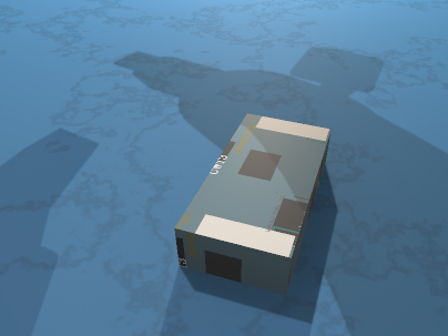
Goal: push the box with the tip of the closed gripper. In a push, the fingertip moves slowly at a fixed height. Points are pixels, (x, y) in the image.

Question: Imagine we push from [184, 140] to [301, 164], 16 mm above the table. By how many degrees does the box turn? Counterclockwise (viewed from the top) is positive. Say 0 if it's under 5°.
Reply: -46
